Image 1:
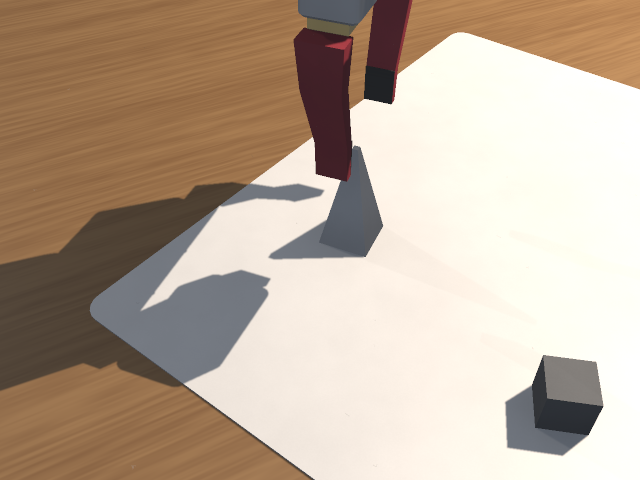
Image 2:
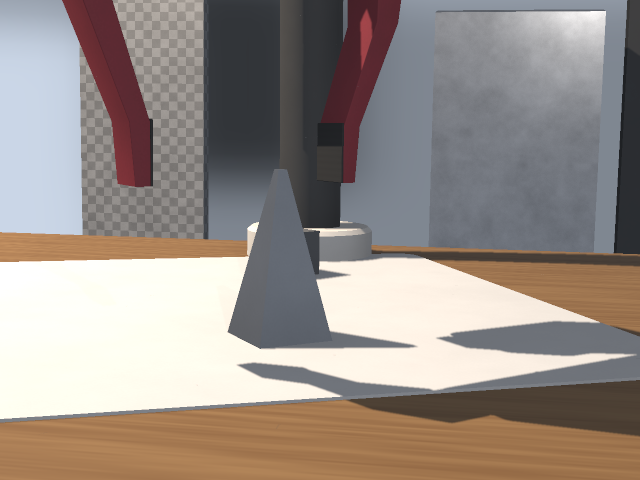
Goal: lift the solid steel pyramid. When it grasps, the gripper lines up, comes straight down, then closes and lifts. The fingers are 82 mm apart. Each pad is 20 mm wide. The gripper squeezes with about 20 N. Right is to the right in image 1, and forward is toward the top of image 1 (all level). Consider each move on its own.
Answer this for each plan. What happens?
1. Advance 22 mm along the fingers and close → It's held firmly, and lifts cleanly.
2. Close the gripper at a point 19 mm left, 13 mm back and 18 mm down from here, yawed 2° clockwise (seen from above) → The fingers miss it, and close on air.
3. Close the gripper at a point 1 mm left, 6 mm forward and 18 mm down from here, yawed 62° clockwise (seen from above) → The fingers miss it, and close on air.
